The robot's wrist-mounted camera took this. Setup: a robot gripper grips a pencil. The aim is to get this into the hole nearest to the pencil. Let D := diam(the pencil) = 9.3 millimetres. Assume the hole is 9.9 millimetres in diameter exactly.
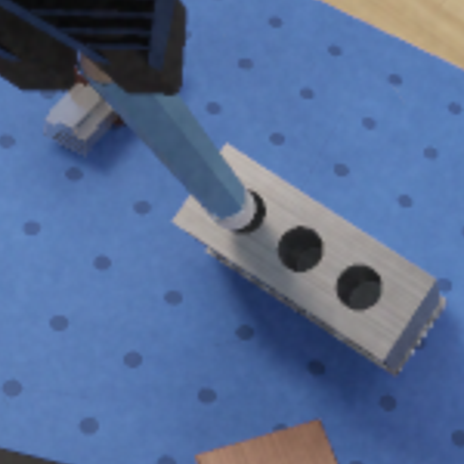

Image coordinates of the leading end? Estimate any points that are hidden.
(233, 209)
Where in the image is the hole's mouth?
(242, 211)
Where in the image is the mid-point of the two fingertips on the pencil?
(102, 47)
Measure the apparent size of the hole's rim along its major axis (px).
47 px
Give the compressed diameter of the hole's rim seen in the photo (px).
44 px
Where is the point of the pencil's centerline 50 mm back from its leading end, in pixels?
(183, 147)
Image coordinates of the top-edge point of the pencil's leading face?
(234, 192)
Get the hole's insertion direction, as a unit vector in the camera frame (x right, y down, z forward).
[0.02, 0.20, 0.98]
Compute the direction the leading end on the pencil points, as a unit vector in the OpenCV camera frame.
[0.01, 0.24, 0.97]
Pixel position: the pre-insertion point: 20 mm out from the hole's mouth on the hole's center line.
(225, 194)
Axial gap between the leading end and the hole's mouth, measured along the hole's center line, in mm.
Hard to tell from nearly end-on: probably 0 to 21 mm. A side view would help.
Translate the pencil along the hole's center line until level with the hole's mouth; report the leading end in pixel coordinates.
(239, 214)
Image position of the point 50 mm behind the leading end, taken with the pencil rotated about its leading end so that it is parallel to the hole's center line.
(181, 158)
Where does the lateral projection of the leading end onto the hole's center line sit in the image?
(237, 206)
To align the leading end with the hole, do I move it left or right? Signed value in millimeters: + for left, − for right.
-0.8
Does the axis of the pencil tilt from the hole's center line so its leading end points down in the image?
yes
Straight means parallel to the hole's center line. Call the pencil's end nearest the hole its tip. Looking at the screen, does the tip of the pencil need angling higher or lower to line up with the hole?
Higher
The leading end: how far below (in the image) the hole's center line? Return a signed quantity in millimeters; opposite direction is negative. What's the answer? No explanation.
0.7
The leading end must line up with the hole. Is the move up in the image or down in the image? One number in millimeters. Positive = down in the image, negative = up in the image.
-0.7
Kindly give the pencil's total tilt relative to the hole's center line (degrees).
2°
